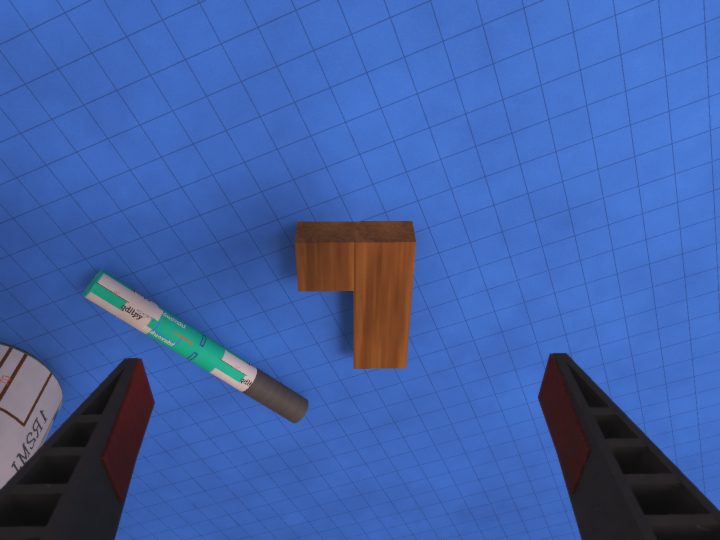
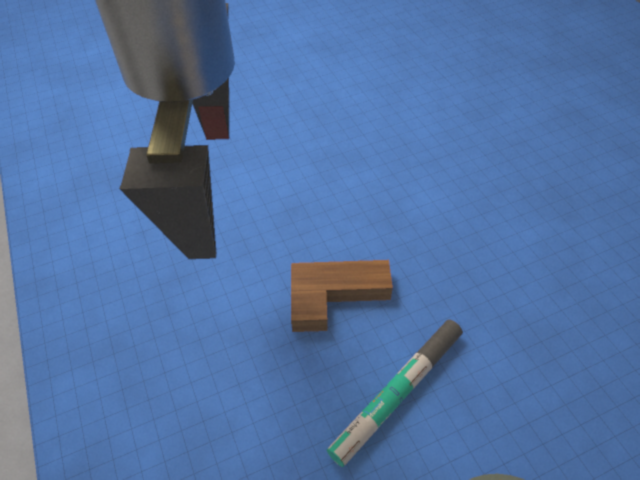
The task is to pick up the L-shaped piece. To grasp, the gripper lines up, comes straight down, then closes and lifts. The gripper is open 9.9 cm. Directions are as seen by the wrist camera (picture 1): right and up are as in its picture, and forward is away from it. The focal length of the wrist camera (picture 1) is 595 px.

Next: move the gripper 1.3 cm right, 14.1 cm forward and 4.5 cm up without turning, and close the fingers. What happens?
It's held firmly, and lifts cleanly.
